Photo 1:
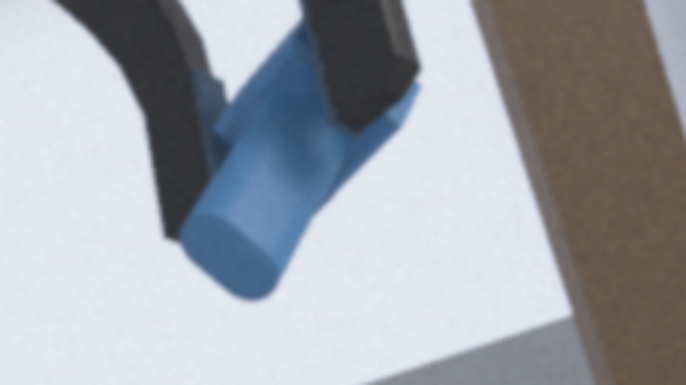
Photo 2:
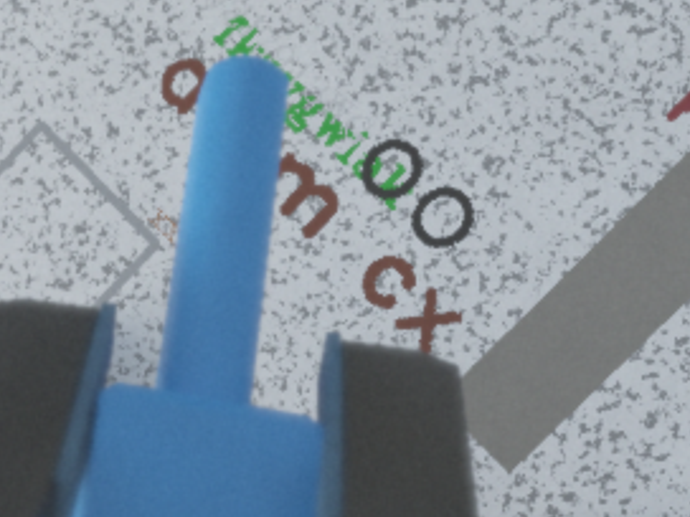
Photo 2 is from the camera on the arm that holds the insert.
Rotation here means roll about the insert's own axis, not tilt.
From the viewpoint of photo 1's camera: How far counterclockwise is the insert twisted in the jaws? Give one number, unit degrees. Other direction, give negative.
8
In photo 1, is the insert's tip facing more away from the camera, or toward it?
Toward
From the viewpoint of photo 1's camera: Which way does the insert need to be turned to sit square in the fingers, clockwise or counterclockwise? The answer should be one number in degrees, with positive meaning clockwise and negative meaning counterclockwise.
8
